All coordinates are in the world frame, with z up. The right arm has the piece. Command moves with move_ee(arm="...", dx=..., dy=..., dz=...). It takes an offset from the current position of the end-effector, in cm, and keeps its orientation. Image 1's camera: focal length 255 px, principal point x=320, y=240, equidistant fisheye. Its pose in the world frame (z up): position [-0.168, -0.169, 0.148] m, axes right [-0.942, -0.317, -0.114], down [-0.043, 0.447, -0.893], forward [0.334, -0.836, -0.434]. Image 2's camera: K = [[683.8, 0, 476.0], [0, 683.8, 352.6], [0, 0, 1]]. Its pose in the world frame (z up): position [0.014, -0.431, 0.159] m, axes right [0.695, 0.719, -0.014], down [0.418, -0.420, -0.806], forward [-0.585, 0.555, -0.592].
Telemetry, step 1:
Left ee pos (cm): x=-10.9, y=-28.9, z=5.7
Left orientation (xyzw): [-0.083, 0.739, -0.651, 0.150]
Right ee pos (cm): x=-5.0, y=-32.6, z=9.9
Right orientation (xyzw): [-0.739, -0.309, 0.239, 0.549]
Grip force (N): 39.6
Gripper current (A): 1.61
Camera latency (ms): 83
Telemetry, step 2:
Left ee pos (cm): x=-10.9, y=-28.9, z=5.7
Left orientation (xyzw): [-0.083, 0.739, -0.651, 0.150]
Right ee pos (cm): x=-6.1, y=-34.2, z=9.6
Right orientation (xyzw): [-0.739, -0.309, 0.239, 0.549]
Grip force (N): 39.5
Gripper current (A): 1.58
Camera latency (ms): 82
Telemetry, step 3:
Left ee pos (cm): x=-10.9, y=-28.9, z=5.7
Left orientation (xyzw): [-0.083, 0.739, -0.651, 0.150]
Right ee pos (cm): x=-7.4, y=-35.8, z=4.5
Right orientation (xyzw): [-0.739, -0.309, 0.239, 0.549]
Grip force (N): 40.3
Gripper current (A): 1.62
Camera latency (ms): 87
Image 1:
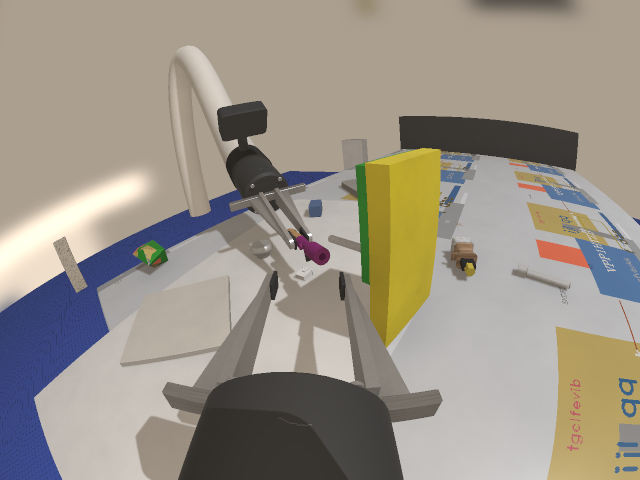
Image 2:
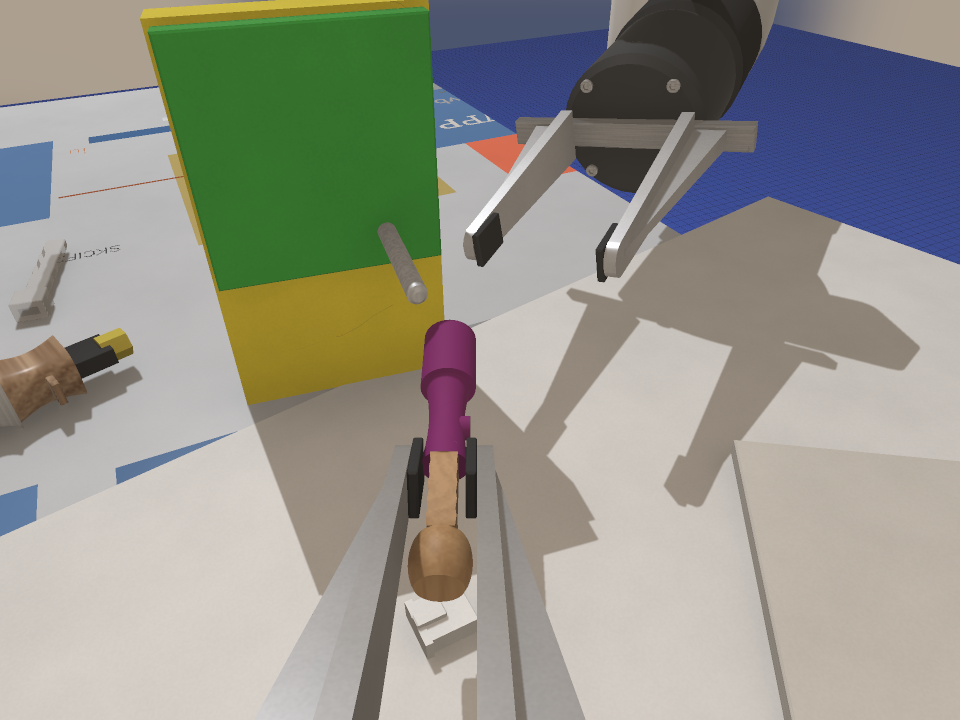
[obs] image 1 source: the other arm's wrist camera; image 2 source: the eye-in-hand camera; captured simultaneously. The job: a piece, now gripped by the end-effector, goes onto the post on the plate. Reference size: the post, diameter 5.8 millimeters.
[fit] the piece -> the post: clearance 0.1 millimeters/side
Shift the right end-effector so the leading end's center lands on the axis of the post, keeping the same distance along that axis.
move_ee(arm="right", dx=-0.3, dy=-0.7, dz=1.4)

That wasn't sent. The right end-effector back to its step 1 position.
move_ee(arm="right", dx=2.4, dy=3.2, dz=5.4)
